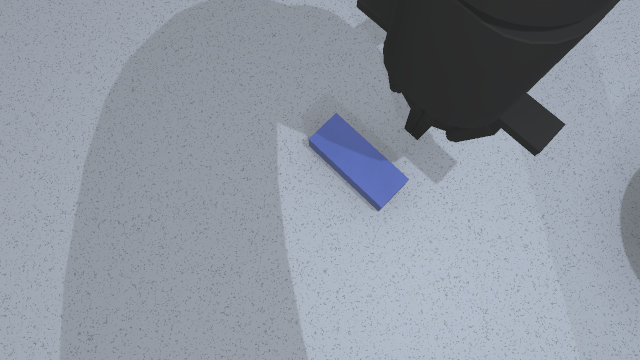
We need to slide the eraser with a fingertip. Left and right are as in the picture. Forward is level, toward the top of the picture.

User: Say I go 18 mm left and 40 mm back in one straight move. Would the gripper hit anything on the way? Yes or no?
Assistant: Yes
